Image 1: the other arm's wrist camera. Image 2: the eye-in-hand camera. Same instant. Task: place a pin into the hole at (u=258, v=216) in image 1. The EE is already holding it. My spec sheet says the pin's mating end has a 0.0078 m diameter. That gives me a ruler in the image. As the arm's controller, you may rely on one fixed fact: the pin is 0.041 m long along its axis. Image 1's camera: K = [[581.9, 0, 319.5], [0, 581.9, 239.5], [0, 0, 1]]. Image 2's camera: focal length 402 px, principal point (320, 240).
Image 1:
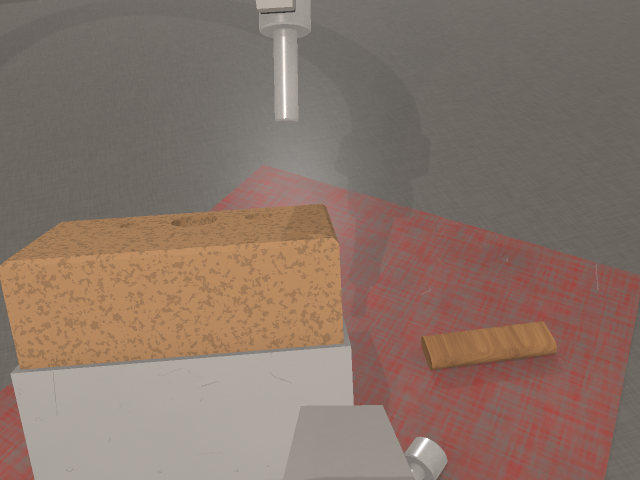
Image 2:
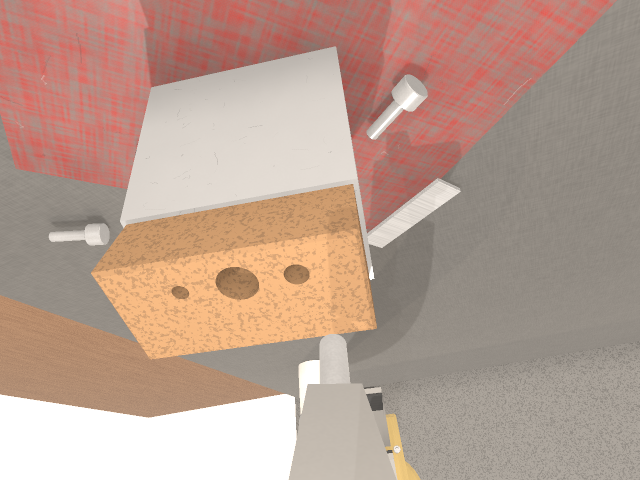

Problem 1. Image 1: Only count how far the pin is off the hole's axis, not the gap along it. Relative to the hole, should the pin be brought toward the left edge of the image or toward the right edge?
It should be brought toward the left edge.
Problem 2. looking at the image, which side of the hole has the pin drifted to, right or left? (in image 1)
right
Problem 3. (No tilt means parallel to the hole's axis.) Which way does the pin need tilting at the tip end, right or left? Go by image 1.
Right
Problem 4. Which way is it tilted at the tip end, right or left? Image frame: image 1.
left
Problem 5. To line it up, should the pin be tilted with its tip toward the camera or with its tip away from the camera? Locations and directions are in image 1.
Tilt it 14° with its tip away from the camera.
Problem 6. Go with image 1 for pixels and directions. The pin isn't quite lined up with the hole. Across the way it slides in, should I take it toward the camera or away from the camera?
away
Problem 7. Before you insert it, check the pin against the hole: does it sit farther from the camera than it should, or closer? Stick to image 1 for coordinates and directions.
Closer
